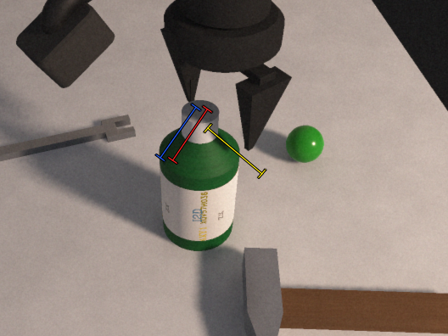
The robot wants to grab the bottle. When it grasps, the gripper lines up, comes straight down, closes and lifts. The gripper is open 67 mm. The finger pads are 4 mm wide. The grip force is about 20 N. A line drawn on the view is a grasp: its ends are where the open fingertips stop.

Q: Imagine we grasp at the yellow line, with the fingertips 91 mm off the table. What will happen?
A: A finger hits the bottle on the way in.
